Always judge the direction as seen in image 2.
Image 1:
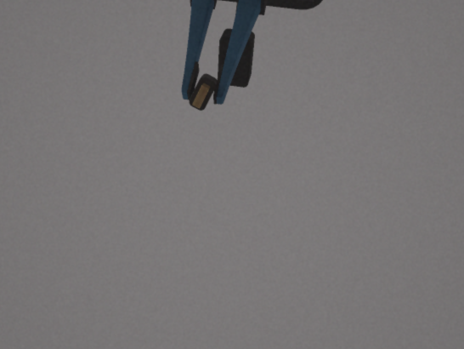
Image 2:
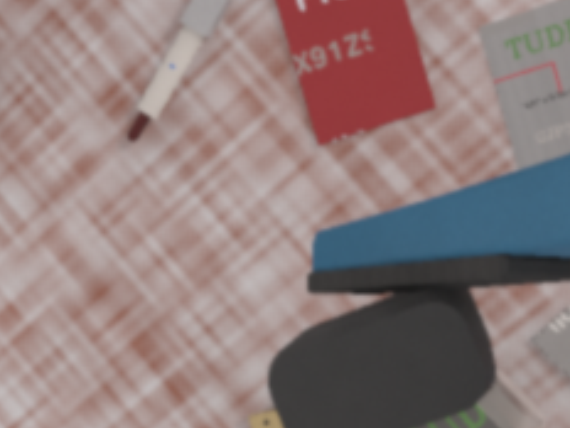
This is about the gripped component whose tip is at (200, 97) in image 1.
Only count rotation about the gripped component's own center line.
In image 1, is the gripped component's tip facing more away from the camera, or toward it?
Toward

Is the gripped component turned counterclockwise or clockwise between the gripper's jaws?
Counterclockwise

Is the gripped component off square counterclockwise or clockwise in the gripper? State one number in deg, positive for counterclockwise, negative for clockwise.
21
